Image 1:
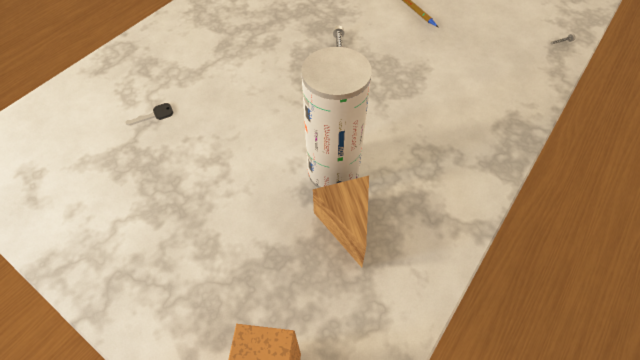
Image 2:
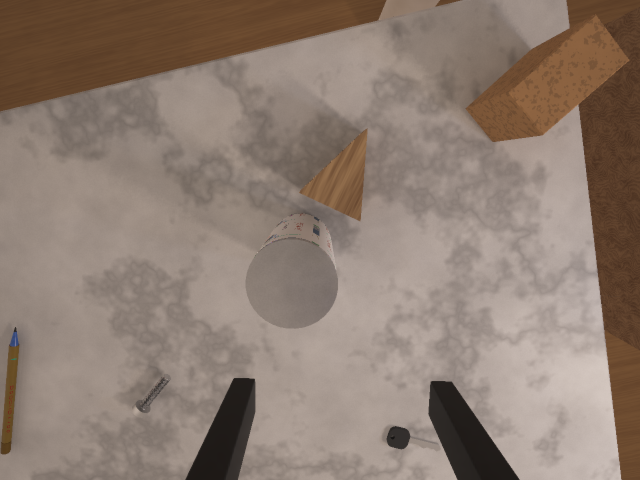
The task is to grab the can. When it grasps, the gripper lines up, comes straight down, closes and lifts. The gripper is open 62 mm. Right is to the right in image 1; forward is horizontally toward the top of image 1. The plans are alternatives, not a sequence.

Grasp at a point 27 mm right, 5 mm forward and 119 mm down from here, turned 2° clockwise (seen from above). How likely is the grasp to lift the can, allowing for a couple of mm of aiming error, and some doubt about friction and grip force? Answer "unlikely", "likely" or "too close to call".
likely

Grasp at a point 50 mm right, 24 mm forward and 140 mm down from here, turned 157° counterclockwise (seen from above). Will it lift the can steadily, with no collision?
No

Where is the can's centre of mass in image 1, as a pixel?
(334, 127)

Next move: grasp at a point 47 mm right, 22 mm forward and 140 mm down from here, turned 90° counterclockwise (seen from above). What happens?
It slips out as the fingers close.

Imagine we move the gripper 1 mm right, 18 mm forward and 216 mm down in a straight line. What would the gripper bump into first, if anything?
The can

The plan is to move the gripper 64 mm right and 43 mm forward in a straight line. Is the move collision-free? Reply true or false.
true

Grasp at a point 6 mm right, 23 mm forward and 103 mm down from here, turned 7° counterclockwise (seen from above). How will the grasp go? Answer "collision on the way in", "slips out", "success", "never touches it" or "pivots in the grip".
slips out

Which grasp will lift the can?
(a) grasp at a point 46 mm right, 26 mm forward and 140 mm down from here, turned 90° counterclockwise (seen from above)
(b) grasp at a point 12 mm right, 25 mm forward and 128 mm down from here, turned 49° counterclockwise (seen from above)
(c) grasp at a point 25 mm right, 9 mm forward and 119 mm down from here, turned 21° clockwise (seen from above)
(c)

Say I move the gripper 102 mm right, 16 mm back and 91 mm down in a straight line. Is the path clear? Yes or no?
Yes

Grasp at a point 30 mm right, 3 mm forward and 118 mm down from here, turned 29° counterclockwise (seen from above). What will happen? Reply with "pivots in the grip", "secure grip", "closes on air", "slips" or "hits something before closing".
secure grip

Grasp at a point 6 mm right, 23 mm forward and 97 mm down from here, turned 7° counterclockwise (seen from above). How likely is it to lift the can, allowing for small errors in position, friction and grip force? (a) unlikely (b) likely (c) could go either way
a

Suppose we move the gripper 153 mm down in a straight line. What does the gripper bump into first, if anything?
The can
